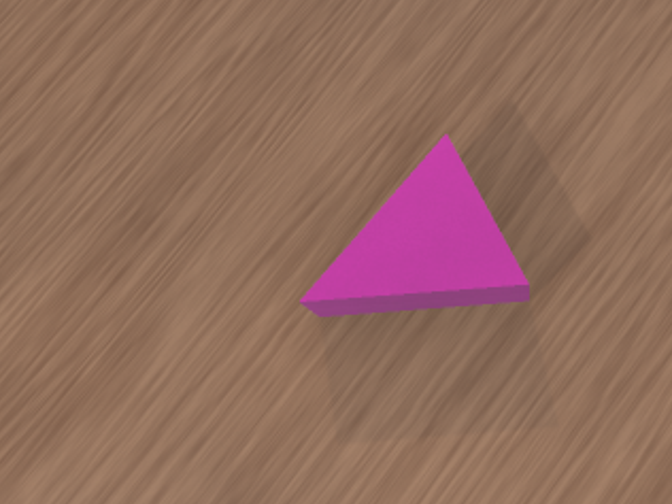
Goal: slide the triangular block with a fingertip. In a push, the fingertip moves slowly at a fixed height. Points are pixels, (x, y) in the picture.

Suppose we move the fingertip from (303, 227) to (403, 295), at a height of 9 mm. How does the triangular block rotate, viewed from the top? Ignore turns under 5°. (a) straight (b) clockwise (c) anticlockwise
c
